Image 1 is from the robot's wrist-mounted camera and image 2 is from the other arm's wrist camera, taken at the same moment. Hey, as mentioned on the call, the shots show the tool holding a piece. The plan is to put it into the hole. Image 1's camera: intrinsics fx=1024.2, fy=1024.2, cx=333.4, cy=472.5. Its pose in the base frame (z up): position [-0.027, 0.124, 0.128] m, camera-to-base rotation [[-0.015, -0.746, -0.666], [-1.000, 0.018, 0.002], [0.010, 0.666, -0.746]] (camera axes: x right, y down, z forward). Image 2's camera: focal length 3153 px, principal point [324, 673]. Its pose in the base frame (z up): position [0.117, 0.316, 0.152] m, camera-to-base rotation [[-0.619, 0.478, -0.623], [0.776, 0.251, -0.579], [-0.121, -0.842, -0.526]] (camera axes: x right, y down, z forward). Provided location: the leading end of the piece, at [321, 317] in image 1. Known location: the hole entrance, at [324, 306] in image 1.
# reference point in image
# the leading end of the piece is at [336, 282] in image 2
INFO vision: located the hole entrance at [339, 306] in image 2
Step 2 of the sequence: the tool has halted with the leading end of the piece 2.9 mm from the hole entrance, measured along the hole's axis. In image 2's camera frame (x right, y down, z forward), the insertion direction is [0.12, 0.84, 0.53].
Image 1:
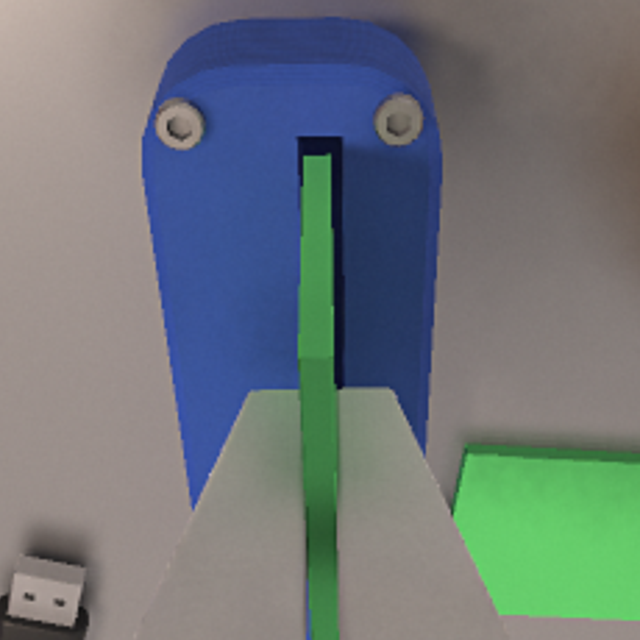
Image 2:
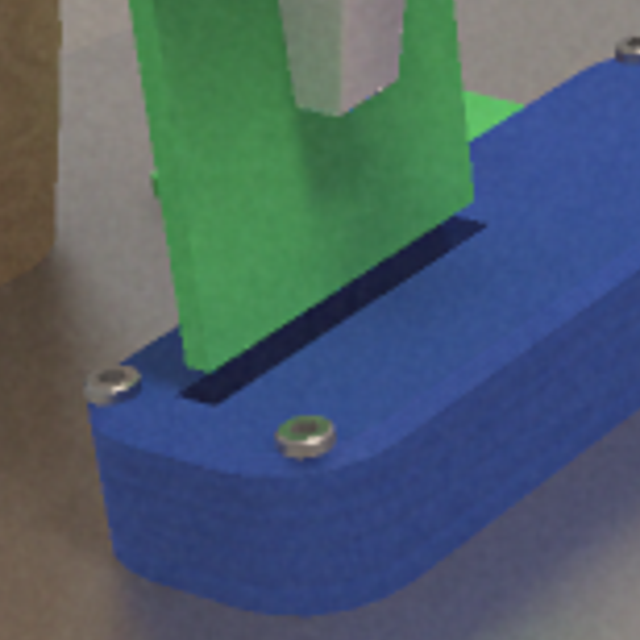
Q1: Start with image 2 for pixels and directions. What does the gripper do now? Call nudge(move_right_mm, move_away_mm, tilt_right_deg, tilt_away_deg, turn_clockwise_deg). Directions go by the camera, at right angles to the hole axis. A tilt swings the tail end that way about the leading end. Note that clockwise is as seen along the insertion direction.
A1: nudge(0.0, 0.5, 0, 0, 0)
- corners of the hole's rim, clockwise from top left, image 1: [296, 136], [343, 136], [345, 441], [309, 442]
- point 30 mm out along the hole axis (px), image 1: [325, 461]
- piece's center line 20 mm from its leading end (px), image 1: [321, 417]
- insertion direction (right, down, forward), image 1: [-0.01, -0.67, 0.75]
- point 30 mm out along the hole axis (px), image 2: [301, 21]
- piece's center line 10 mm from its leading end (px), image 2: [324, 189]
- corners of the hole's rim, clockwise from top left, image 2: [174, 395], [451, 215], [491, 223], [215, 406]
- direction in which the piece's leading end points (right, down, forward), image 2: [0.12, 0.84, 0.52]
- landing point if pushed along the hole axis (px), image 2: [339, 308]
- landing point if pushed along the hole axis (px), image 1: [321, 304]
